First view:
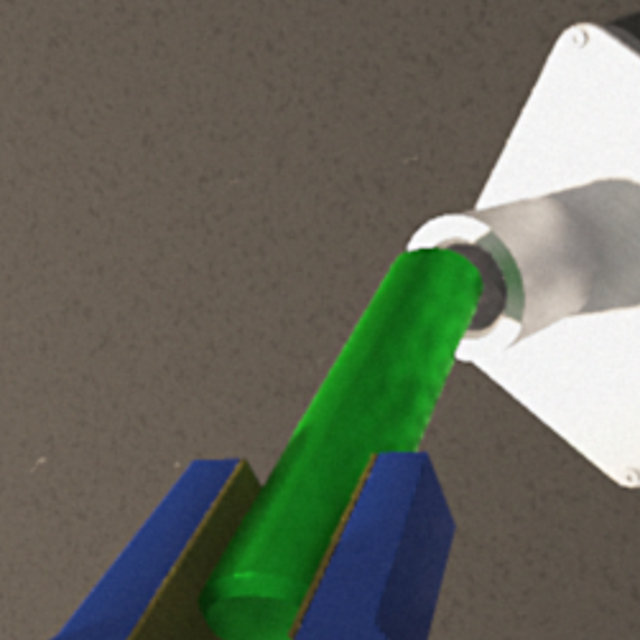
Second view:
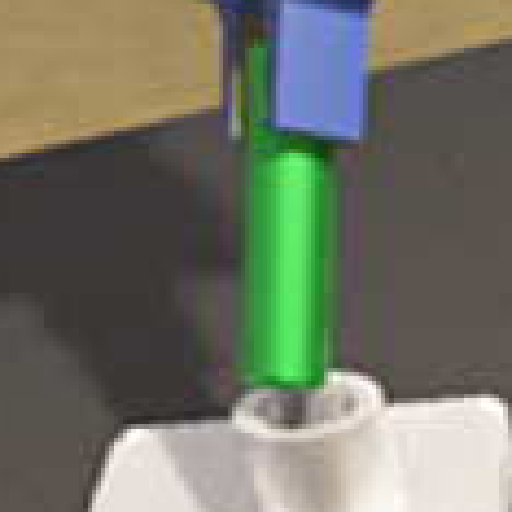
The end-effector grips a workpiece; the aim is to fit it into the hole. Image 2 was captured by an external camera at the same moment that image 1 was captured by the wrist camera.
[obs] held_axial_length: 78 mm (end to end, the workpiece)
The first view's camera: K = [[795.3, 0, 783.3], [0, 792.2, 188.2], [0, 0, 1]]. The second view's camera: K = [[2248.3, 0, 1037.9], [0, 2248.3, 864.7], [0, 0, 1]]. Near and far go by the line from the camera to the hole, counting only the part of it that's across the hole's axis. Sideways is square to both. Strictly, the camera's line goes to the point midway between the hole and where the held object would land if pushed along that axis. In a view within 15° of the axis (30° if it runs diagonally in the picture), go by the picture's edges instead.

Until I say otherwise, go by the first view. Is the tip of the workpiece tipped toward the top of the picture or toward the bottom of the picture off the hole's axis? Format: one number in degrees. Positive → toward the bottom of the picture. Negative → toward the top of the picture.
-30
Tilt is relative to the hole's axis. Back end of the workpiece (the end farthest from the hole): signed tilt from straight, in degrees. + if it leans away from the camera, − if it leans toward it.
-11°
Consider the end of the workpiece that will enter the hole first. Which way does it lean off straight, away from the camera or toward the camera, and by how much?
Away from the camera, 11°
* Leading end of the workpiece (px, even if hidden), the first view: (440, 275)
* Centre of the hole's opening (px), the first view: (462, 289)
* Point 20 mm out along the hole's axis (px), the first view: (395, 314)
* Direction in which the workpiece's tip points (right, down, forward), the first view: [-0.04, -0.55, 0.84]
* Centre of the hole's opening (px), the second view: (307, 405)
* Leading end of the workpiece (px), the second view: (284, 389)
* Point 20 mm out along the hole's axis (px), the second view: (288, 327)
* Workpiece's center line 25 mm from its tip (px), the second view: (286, 280)
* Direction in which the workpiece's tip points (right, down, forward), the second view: [-0.07, 0.99, 0.13]
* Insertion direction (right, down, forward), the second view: [0.02, 0.78, 0.63]
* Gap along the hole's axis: 6.1 mm
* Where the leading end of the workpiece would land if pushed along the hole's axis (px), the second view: (290, 412)
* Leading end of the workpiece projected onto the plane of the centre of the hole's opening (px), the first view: (459, 268)
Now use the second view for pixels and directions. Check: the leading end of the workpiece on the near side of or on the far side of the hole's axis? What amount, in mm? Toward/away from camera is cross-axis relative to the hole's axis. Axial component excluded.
Near side, 2.1 mm
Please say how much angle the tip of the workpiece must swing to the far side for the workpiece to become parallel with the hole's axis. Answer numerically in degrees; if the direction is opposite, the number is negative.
28
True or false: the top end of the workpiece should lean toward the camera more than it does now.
True
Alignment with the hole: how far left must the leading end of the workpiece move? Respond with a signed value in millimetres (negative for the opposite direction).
-4.4
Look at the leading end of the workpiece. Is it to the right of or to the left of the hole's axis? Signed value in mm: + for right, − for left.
-4.4
